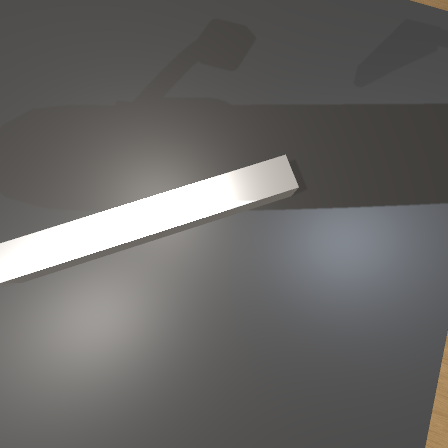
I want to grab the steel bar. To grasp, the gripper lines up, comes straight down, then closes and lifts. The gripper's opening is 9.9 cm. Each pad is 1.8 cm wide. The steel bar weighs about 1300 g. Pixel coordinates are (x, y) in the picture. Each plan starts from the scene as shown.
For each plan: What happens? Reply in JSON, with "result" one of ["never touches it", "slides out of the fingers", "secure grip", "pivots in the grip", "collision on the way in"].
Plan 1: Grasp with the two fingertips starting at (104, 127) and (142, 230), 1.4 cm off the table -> {"result": "collision on the way in"}
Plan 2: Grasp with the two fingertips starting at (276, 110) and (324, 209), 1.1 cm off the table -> {"result": "never touches it"}
